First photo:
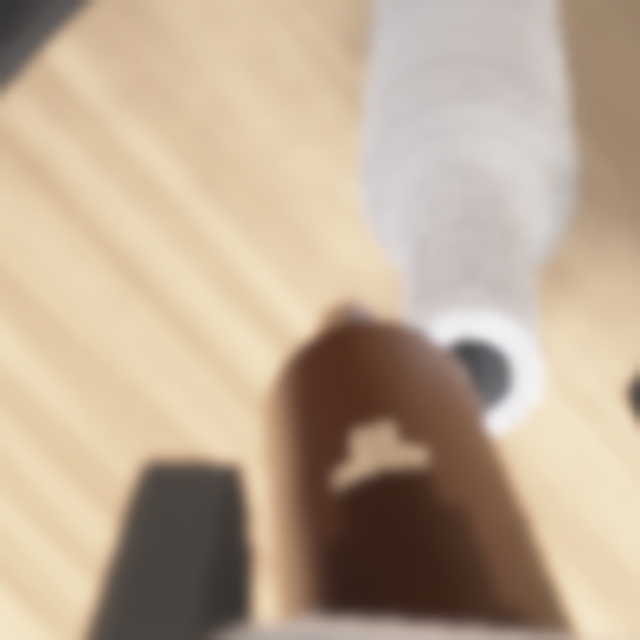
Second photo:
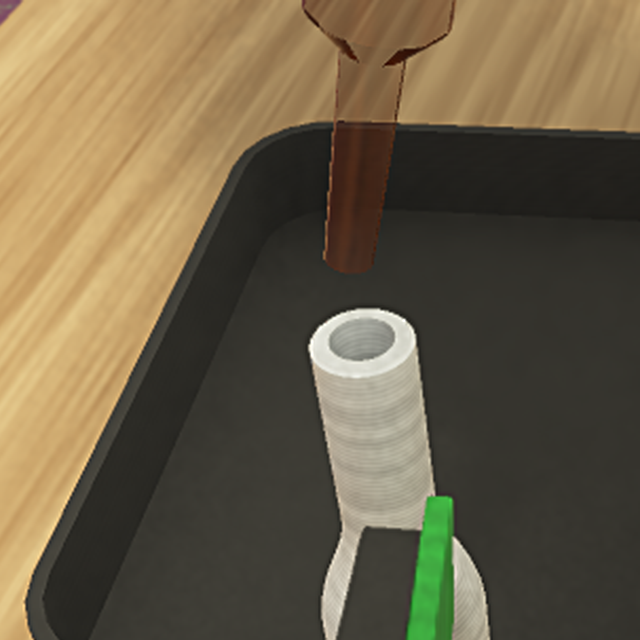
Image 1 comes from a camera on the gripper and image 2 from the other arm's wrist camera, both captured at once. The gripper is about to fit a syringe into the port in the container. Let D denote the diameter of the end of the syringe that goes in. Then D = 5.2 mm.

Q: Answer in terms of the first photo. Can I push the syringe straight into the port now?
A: Not yet. Tilt the syringe's back end 5° to the left and 12° away from the viewer, pivoting on its tip. Shift the syringe 7.6 mm to the right and 3.4 mm away from the viewer. Then guide it straight in.
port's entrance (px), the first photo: [470, 377]
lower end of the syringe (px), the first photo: [348, 335]
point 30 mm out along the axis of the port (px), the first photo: [474, 624]
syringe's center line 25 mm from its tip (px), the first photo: [373, 437]
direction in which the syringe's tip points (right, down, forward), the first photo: [-0.09, -0.23, 0.97]
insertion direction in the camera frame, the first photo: [0.00, -0.43, 0.91]
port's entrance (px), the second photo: [361, 339]
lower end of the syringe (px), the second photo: [348, 259]
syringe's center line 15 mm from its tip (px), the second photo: [367, 100]
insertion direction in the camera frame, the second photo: [0.05, 0.69, 0.72]
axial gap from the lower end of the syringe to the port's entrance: 2.1 mm
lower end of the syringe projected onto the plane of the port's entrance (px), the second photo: [352, 279]
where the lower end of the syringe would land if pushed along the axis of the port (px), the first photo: [349, 321]
